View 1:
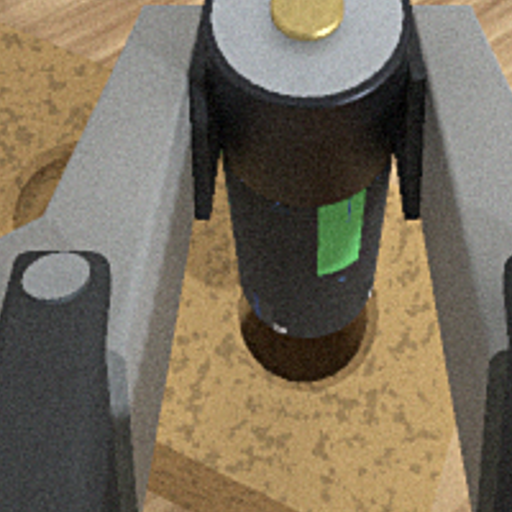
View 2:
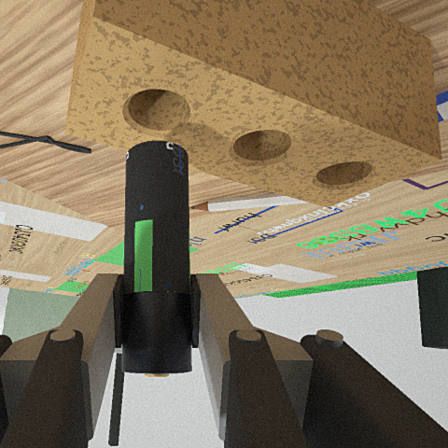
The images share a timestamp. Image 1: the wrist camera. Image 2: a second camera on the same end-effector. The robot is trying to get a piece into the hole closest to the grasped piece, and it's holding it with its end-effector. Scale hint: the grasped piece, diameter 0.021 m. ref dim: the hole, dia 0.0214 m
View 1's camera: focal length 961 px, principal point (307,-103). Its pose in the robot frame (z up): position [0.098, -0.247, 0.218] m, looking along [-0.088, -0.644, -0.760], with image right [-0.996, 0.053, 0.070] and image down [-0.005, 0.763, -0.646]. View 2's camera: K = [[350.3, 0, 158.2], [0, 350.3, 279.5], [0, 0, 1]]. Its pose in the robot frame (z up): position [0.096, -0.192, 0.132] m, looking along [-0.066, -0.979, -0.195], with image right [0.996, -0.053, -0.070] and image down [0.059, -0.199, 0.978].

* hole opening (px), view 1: (303,309)
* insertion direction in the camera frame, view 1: [-0.07, 0.65, 0.76]
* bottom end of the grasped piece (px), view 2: (157,157)
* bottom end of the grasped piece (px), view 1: (307,266)
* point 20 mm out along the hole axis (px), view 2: (154,169)
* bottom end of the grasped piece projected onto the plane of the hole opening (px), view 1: (301,297)

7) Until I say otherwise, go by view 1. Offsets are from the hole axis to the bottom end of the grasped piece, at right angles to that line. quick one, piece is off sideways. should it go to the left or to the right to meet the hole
to the right

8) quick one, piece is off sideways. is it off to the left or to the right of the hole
to the left

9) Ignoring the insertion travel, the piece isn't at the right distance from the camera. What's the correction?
Bring it closer to the camera.

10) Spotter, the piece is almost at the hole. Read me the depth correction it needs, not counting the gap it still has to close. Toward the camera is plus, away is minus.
+1.7 mm
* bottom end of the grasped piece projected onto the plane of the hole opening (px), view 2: (160,119)
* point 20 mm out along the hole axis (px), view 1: (312,265)
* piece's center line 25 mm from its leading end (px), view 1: (307,199)

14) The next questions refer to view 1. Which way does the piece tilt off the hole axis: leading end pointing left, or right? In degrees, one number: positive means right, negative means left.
4

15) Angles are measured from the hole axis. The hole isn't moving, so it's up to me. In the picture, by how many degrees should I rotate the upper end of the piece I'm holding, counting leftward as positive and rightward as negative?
-4°
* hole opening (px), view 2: (158,115)
